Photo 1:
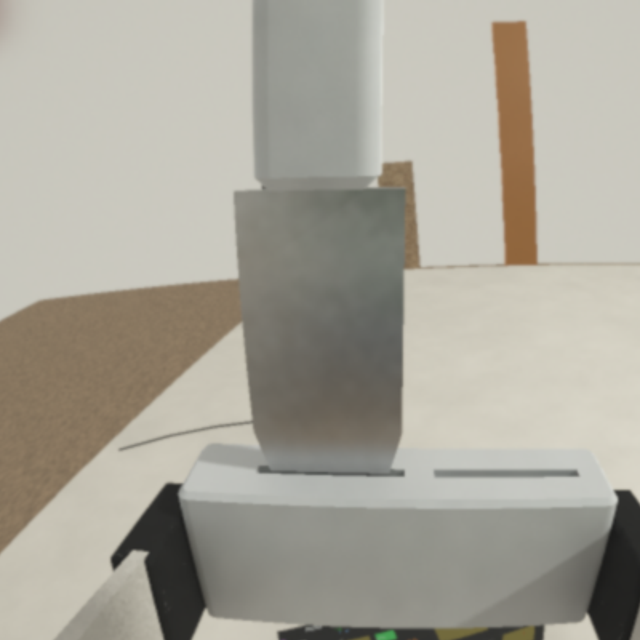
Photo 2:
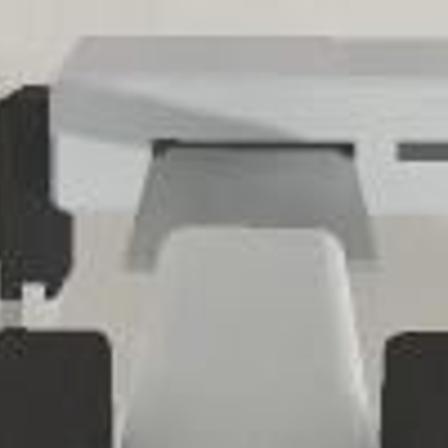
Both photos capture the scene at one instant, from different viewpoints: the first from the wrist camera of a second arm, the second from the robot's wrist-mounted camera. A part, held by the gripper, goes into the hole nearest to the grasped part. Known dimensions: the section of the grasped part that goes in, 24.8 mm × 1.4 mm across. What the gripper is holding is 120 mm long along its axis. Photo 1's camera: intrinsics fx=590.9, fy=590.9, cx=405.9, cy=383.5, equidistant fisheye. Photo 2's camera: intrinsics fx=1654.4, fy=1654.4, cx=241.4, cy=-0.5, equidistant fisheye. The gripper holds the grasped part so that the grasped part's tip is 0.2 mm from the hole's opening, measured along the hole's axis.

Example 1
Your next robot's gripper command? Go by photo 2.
It's lined up and straight, so guide it straight in.
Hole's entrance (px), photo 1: [330, 471]
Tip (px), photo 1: [329, 471]
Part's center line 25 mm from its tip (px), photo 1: [322, 333]
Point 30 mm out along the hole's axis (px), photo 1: [322, 303]
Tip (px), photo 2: [253, 151]
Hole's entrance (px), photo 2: [253, 150]
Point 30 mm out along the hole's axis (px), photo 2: [253, 215]
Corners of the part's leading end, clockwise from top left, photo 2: [172, 148], [333, 149], [333, 155], [172, 153]
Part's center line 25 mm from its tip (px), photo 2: [252, 205]
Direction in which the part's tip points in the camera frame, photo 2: [0.01, -0.15, 0.99]
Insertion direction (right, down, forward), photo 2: [0.01, -0.15, 0.99]
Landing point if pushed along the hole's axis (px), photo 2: [253, 151]
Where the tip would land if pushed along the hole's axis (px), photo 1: [329, 472]
